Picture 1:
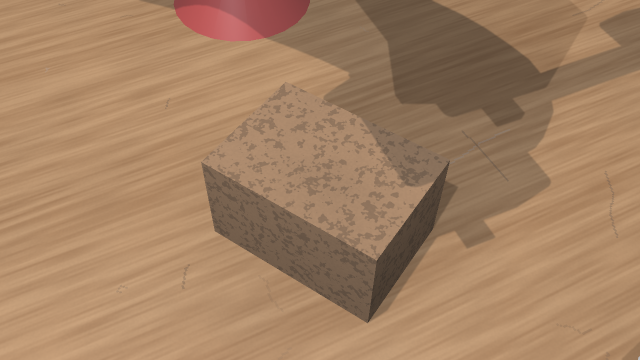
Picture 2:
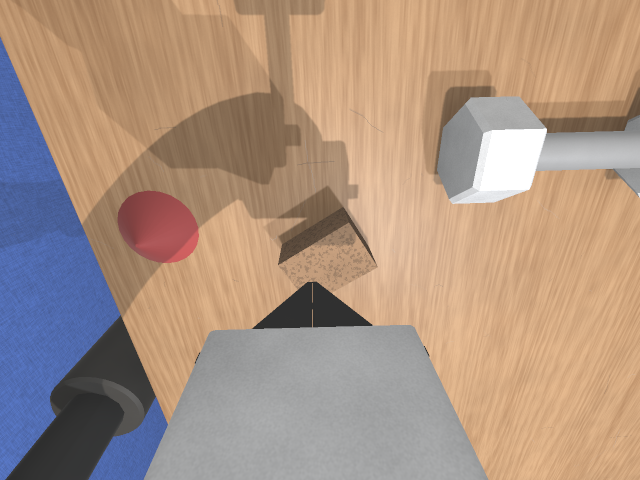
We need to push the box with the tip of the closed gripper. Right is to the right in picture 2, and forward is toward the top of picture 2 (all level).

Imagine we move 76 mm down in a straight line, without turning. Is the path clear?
No.
